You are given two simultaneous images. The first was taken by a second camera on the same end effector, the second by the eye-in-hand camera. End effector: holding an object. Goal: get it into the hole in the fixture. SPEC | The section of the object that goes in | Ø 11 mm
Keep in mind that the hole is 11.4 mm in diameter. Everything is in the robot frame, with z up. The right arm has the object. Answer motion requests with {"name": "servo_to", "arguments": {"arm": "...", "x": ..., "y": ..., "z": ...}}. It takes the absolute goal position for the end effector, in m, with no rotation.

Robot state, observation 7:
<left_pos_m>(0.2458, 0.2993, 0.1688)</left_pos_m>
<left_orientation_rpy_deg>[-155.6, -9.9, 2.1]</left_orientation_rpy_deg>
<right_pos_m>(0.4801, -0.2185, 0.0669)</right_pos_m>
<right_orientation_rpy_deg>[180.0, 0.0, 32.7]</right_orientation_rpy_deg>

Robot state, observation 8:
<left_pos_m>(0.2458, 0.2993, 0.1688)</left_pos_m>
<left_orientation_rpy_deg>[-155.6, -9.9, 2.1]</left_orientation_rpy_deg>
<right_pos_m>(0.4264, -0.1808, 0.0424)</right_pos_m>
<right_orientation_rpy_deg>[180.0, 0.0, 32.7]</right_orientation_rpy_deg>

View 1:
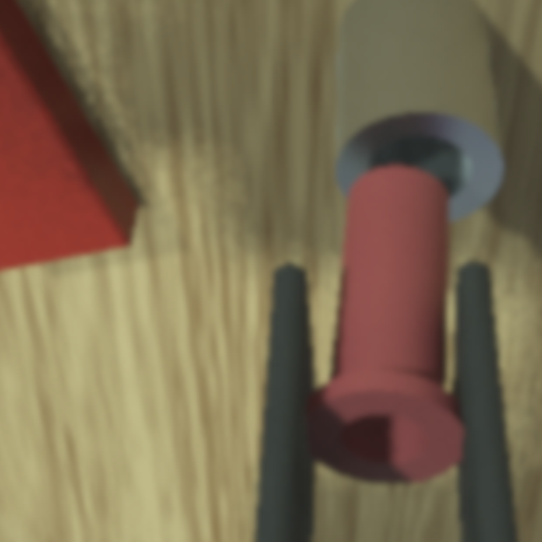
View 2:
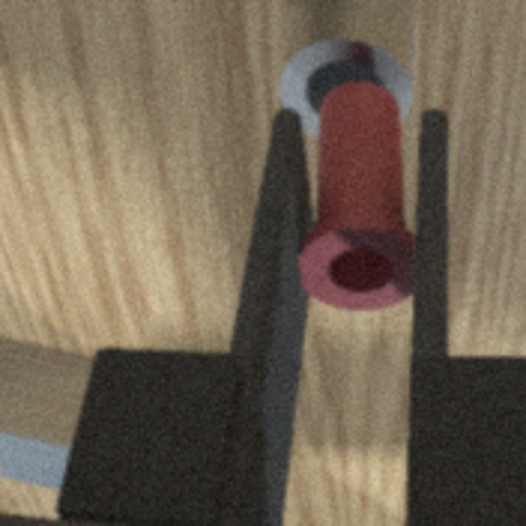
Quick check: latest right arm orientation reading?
[180.0, 0.0, 32.7]

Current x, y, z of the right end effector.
(0.4264, -0.1808, 0.0424)

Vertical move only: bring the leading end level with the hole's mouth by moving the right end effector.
{"name": "servo_to", "arguments": {"arm": "right", "x": 0.4264, "y": -0.1808, "z": 0.0381}}

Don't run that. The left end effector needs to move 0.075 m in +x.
{"name": "servo_to", "arguments": {"arm": "left", "x": 0.3208, "y": 0.2993, "z": 0.1688}}

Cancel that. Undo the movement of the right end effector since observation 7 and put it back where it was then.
{"name": "servo_to", "arguments": {"arm": "right", "x": 0.4801, "y": -0.2185, "z": 0.0669}}
